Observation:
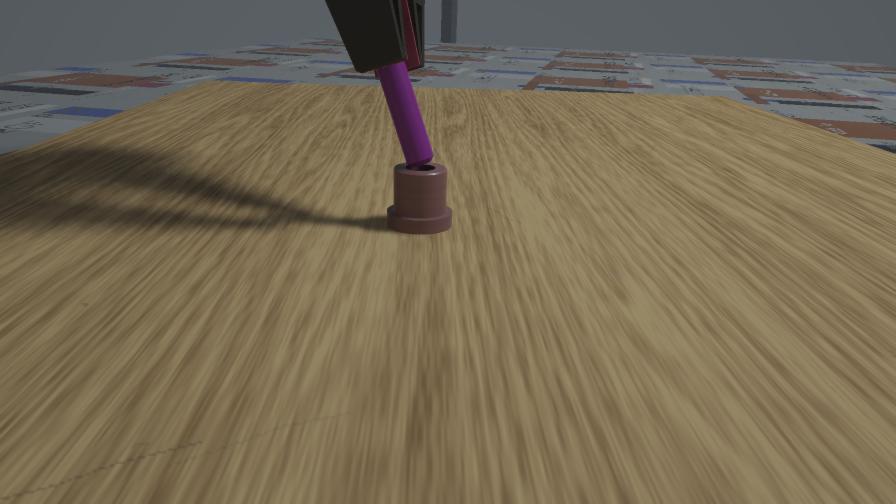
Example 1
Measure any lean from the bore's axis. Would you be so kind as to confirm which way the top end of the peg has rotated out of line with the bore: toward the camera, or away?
Away
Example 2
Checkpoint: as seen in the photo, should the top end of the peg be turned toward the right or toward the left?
right
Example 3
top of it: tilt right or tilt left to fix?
right
